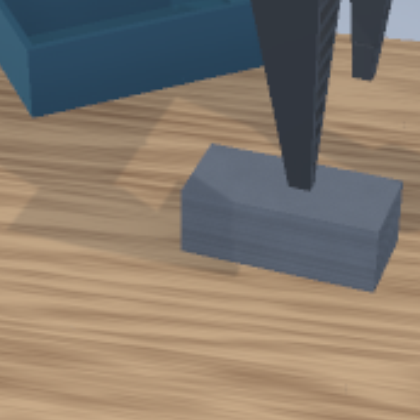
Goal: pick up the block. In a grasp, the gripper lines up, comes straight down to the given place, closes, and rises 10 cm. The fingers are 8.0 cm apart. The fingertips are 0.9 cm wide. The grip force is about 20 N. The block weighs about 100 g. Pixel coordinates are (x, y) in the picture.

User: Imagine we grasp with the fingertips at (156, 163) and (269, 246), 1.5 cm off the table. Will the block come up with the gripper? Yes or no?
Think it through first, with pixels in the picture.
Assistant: Way in: a finger hits the block at (279, 210).
Answer: No
